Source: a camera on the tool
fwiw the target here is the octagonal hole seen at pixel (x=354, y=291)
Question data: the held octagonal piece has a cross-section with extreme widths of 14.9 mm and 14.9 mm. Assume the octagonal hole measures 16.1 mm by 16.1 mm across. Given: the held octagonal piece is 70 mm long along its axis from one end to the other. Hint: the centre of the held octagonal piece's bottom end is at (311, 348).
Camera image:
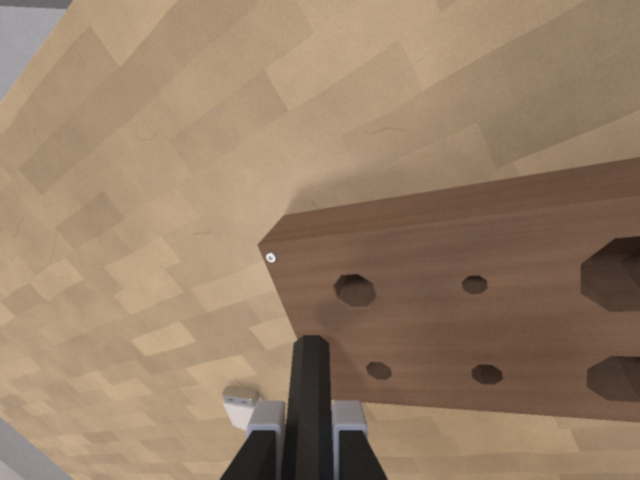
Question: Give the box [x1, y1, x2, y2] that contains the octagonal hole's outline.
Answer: [334, 274, 375, 307]
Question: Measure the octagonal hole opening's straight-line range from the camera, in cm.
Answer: 14.3 cm
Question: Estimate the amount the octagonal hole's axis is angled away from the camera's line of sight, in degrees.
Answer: 40 deg
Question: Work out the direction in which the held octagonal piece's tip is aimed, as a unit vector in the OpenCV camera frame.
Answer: [0.00, -0.44, 0.90]
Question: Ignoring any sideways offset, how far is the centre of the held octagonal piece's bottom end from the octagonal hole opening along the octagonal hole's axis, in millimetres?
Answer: 11.8 mm
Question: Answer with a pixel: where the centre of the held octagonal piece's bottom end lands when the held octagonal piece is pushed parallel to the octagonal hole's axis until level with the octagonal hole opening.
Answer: (320, 328)
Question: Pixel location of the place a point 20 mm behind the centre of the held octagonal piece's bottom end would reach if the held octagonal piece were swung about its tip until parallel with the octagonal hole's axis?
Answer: (294, 388)
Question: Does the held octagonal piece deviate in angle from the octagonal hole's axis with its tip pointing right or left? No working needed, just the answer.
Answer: left
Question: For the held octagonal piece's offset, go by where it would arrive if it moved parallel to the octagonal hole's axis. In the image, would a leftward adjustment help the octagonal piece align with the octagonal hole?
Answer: No
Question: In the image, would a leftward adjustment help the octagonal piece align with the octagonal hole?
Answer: No
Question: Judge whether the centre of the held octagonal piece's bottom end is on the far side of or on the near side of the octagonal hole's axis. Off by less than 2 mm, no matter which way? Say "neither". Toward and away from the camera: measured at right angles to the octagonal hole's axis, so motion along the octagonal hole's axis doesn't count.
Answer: far side
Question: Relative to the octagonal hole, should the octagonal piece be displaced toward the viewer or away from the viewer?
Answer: Toward the viewer
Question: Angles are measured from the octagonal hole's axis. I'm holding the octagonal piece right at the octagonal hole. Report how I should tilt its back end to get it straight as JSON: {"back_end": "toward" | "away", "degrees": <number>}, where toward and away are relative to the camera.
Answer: {"back_end": "away", "degrees": 9}
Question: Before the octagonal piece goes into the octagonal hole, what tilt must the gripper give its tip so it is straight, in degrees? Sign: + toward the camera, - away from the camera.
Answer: +9°
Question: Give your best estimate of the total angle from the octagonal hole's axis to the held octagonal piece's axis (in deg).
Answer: 18 deg
